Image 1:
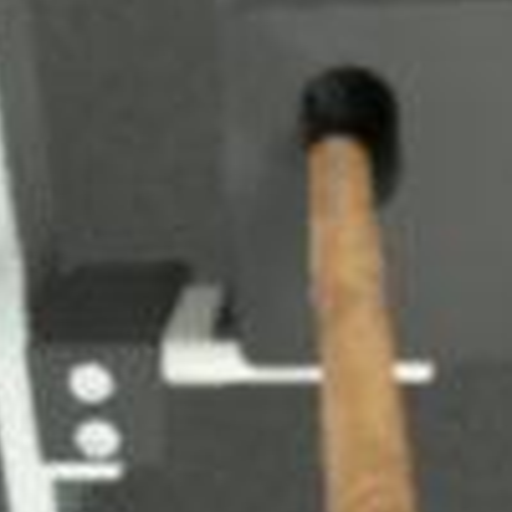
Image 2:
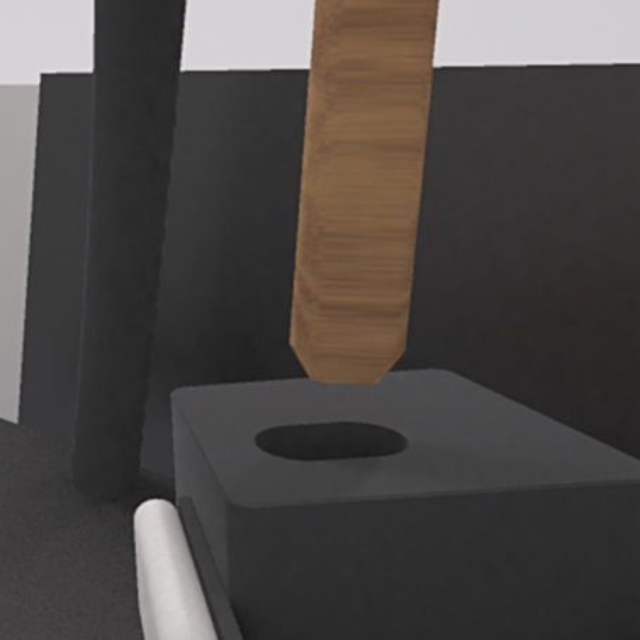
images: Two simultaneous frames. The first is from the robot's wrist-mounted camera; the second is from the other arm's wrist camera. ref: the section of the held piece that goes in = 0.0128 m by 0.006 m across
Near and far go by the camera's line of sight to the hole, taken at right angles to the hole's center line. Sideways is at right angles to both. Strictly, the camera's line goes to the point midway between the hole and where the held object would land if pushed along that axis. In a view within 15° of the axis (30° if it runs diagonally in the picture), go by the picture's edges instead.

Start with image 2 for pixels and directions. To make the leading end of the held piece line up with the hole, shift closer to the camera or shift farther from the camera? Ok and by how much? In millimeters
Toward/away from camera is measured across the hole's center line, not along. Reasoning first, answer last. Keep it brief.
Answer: Image 2: leading end at (343, 379), hole at (328, 440)
Image 1: leading end at (336, 177), hole at (350, 142)
Let g be the gap along the axis, d the offset away from image 2's camera, and s the offset to the right in image 2
s ≈ 1.6 mm
In image 2 it looks 7.2 mm out along the axis: 0.92 g + 0.38 d = 7.2
In image 1 it looks -1.4 mm across the axis (right is positive): 0.95 d - 0.31 s = -1.4
Solving: g = 8.2 mm, d = -1.0 mm
Answer: farther, 1.0 mm
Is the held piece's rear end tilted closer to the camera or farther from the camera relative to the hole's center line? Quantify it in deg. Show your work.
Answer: If it were straight, the held piece would be seen about 73° from end-on
It's seen about 78° from end-on
Its rear end leans 78 - 73 = 5° farther from the camera, so its leading end points closer to the camera
Answer: farther, 5°
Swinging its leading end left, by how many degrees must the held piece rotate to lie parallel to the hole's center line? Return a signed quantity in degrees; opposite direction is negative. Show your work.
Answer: Leading end at (343, 379)
30 mm back along its center line: (365, 119)
If it were straight, that would be at (344, 118)
The difference has a component of 22.3 px right
At about 10.08 px/mm, that's 22.3 / 10.08 = 2.2 mm
Its rear end leans asin(2.2 / 30) = 4° that way, so its leading end points left
Answer: -4
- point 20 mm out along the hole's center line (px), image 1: (348, 206)
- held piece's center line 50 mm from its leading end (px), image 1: (363, 443)
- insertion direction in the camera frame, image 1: [-0.03, -0.40, 0.91]
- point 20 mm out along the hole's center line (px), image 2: (328, 280)
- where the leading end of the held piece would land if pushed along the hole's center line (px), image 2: (343, 444)
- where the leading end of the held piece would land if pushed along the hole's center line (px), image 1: (337, 152)
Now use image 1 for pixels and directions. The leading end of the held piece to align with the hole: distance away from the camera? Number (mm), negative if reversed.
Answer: -1.3
